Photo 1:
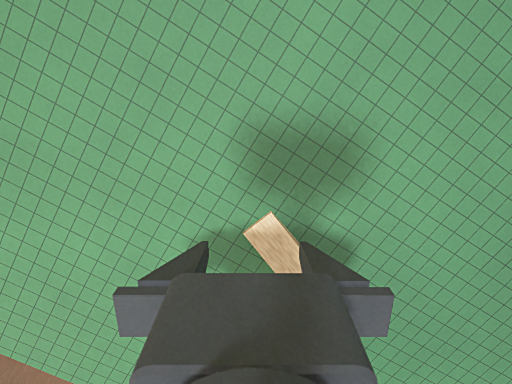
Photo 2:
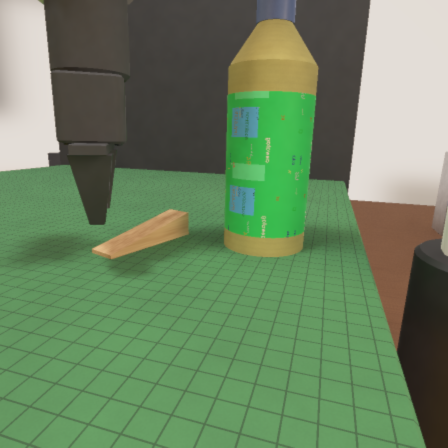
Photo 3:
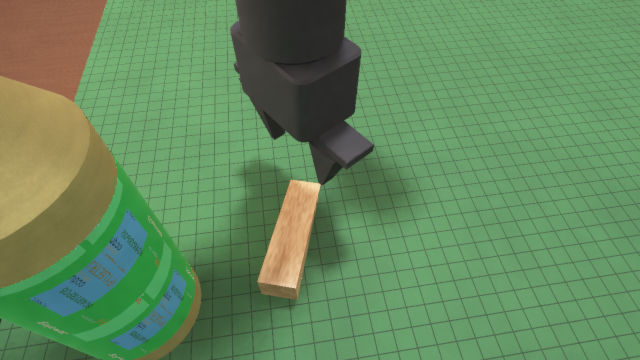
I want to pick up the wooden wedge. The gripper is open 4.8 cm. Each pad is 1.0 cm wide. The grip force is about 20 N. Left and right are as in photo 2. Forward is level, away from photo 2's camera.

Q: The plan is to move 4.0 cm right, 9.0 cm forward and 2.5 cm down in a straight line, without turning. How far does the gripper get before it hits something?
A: About 7.0 cm
